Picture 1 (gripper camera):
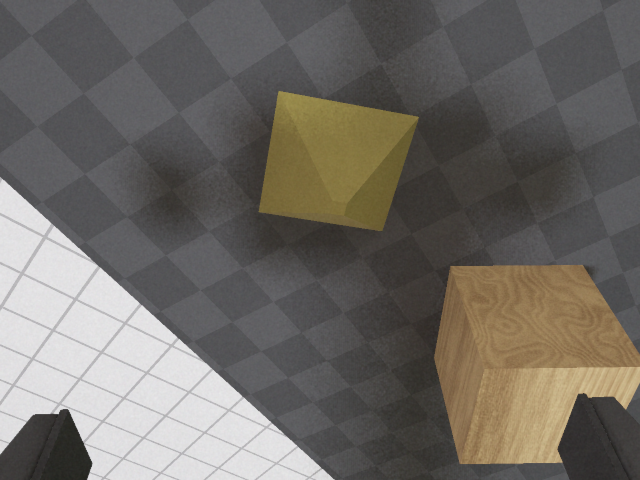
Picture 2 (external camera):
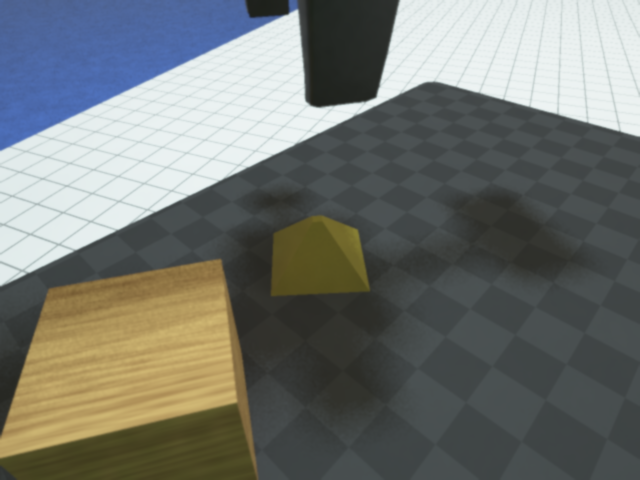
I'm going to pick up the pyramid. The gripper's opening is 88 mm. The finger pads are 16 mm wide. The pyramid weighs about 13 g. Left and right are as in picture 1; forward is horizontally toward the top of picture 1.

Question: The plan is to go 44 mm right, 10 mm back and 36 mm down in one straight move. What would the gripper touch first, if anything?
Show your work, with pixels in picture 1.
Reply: Path of the gripper's tip: (324, 428) to (499, 323)
Height above the table: 90 mm to 53 mm
Nothing is in the way.
Answer: Nothing
